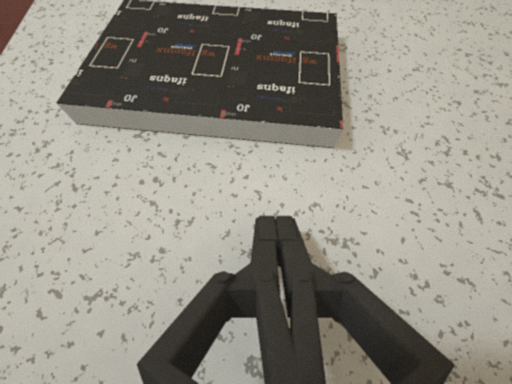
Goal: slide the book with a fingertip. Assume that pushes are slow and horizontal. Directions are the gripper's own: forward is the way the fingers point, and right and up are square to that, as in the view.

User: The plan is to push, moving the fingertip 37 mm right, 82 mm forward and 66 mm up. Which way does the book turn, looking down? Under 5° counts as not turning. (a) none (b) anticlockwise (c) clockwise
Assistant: b
